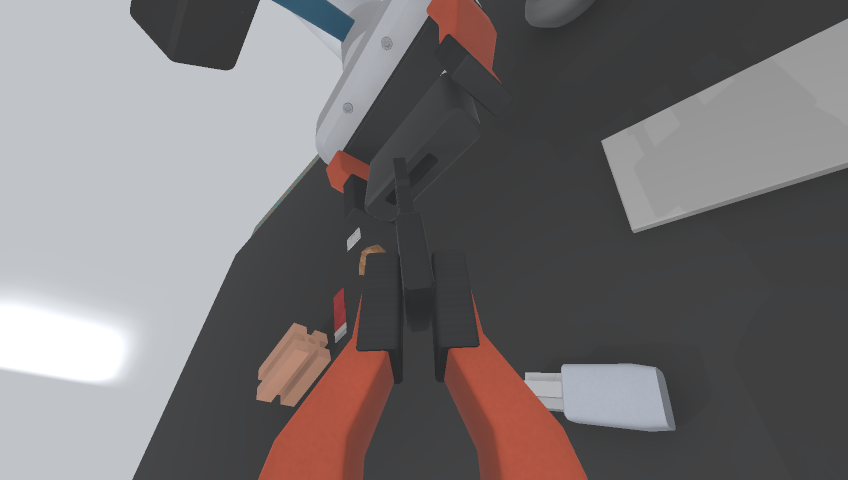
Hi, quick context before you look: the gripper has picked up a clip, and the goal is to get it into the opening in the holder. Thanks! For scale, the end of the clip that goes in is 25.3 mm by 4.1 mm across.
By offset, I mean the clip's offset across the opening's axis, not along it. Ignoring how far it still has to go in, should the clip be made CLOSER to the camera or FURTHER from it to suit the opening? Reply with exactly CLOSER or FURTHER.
FURTHER
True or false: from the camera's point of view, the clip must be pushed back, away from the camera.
True
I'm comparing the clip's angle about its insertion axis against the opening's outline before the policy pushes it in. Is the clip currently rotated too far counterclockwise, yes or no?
Yes.
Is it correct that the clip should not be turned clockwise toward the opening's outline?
No
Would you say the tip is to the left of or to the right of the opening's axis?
Left
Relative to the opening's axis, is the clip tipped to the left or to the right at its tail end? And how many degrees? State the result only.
7° right
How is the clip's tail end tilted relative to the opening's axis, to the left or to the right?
Right
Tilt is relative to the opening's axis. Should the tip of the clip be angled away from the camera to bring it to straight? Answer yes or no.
yes
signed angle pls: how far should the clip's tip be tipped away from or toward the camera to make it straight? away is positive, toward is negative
+5°
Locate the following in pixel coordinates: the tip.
(400, 184)
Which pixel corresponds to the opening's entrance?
(410, 181)
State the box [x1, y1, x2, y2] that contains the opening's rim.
[383, 152, 439, 205]
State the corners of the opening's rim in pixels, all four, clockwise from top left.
(428, 152), (439, 159), (394, 205), (383, 199)
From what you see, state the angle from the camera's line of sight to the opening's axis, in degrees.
38
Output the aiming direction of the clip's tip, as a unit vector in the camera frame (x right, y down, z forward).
[-0.15, -0.80, 0.58]
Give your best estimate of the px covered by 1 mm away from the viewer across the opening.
2.3
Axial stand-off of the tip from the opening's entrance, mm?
3 mm
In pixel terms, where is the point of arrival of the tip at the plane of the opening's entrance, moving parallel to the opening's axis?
(400, 178)
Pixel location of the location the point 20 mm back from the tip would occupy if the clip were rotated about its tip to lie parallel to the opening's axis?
(399, 225)
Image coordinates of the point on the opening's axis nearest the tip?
(410, 186)
